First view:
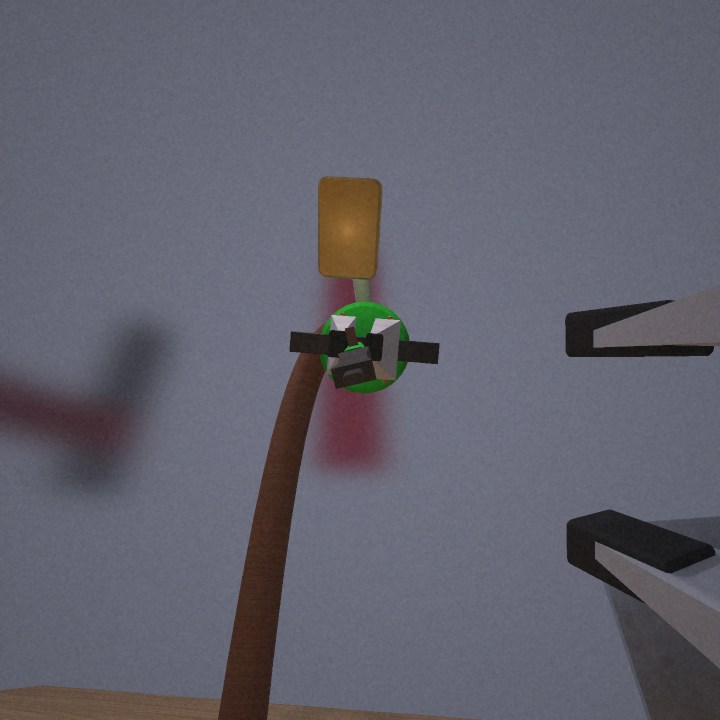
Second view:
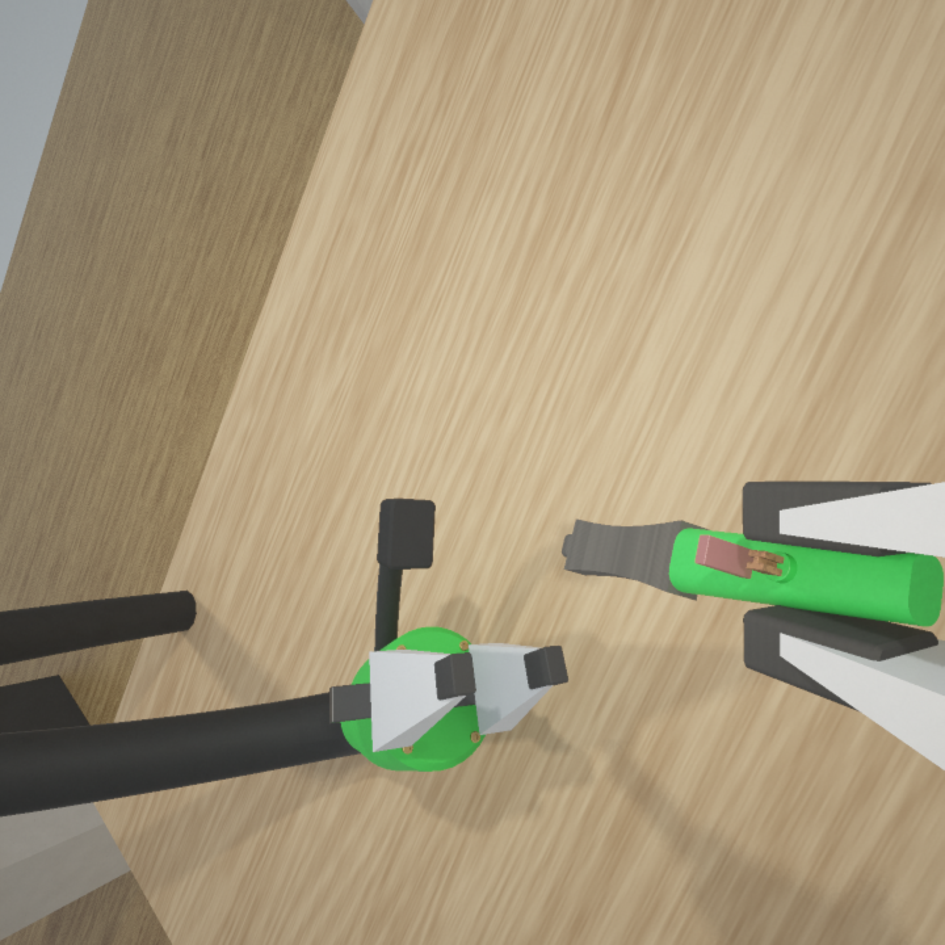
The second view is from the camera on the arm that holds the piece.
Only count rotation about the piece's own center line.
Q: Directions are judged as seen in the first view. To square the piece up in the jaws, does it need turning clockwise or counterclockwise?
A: clockwise

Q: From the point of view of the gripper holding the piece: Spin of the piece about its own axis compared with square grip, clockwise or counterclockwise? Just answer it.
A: clockwise

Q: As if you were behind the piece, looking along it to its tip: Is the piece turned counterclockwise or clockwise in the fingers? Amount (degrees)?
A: 18° clockwise
